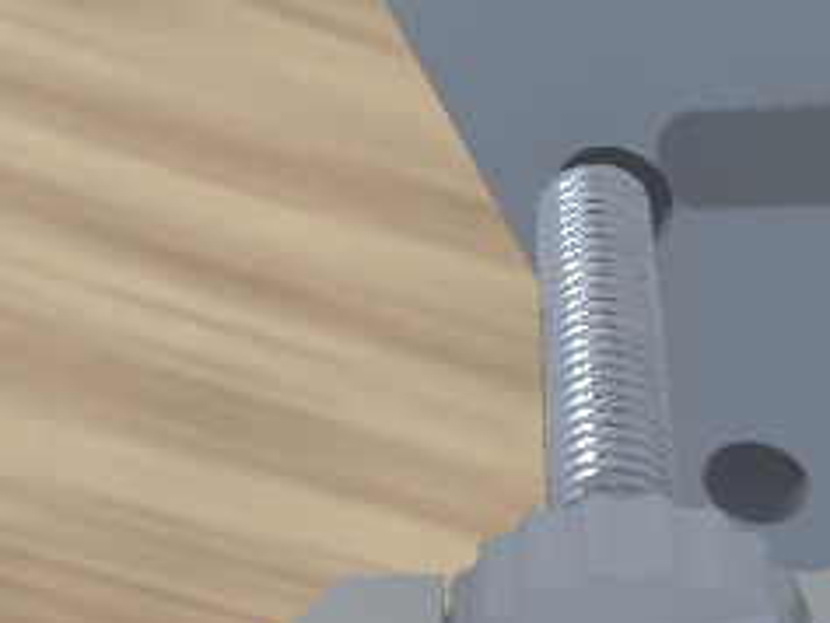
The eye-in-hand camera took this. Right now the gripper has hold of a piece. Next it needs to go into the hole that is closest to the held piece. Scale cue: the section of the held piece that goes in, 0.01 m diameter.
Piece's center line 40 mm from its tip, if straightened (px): (453, 528)
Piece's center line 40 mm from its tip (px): (614, 545)
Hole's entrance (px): (613, 200)
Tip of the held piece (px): (593, 209)
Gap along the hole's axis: 6 mm
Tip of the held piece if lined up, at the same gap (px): (595, 241)
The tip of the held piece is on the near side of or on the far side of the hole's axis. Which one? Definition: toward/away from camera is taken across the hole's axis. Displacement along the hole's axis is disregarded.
Near side
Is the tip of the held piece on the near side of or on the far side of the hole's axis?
Near side
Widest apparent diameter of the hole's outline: 123 px
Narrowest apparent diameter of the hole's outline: 101 px
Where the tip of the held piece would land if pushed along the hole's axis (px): (611, 169)
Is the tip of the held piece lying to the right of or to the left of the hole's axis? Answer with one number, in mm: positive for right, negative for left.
-1
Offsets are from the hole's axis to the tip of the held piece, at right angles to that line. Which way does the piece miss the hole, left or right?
left
